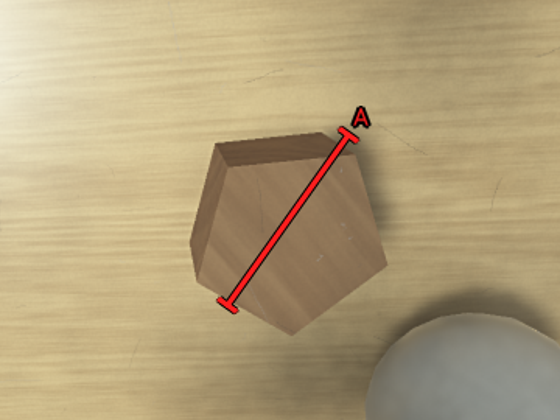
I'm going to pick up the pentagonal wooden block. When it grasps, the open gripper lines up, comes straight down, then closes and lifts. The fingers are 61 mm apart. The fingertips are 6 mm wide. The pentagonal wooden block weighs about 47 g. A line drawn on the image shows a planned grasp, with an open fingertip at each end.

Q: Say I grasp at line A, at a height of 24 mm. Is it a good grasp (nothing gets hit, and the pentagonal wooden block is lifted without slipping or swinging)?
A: Yes.
